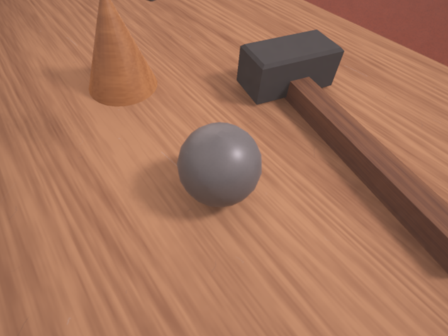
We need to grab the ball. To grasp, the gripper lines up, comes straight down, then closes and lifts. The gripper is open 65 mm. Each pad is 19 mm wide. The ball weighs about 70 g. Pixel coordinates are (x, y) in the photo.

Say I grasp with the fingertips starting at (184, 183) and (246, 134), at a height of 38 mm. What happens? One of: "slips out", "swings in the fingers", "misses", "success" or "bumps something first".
success
